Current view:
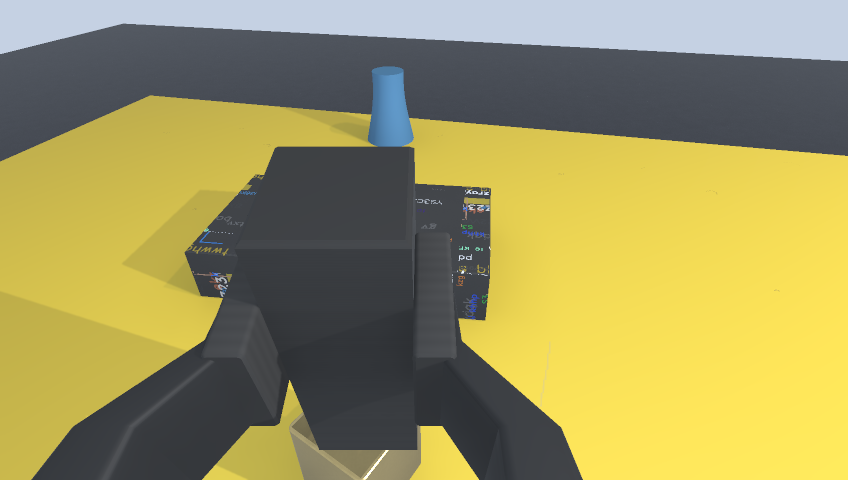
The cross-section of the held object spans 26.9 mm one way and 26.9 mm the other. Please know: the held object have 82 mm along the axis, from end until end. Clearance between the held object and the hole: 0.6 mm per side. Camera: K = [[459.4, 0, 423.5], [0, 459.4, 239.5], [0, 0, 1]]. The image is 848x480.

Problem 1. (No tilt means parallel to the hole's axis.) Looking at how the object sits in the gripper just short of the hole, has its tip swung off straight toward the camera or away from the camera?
Its tip has swung 10° away from the camera.

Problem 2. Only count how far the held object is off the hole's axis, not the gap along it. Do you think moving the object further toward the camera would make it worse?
Yes

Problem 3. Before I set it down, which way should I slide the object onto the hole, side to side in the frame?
Left

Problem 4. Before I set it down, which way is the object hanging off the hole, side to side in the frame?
Right

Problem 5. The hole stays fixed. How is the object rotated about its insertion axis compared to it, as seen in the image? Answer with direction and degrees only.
counterclockwise 34 degrees

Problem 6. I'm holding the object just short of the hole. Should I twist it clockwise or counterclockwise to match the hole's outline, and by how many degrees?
Clockwise, 34 degrees.

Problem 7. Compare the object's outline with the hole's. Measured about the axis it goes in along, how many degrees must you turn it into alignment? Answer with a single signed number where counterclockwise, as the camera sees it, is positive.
-34 degrees

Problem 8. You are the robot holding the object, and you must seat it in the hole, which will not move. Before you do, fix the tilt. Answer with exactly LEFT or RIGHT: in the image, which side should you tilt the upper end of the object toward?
RIGHT
